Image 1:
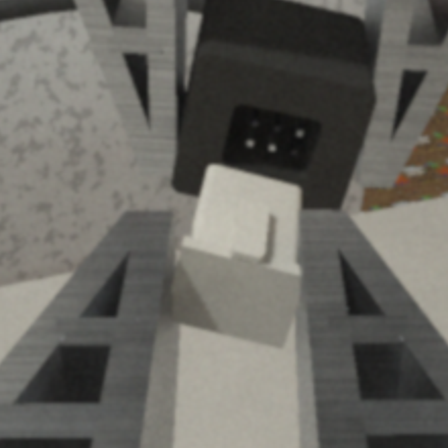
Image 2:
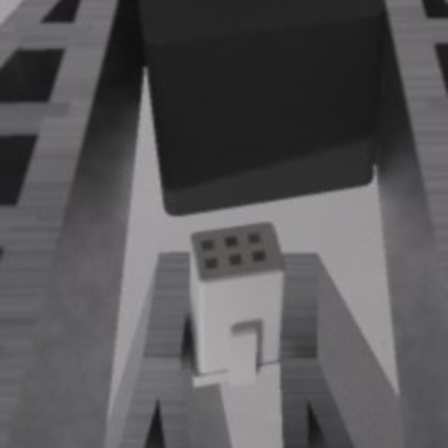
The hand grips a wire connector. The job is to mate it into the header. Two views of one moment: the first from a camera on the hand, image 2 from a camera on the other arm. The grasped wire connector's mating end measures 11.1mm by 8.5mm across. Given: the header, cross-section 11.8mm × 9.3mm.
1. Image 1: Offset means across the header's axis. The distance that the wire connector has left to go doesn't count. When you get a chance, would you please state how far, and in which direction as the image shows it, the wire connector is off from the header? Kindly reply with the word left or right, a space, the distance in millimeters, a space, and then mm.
left 2.8 mm

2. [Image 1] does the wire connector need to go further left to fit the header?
no

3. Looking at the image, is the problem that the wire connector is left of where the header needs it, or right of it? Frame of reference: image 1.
It's left of it.

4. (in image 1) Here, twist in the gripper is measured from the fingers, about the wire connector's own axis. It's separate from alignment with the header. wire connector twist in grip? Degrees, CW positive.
+15°

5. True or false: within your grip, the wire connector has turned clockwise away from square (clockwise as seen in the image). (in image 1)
True

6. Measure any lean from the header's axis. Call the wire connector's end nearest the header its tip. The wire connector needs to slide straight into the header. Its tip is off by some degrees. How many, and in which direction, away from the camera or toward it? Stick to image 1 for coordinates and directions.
4 degrees, away from the camera.

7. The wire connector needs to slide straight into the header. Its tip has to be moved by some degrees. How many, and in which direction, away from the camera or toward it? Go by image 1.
4 degrees, toward the camera.

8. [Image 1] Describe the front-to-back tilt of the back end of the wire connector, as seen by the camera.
Leaning toward the camera

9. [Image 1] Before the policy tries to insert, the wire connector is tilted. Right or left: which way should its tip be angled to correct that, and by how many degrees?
Left, 3 degrees

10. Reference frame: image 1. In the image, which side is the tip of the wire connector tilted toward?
Right

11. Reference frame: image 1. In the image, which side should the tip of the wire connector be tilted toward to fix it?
Left

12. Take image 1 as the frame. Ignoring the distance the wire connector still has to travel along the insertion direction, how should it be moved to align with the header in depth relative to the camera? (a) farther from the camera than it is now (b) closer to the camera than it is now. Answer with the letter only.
a

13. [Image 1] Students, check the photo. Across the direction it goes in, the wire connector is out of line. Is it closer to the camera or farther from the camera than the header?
Closer
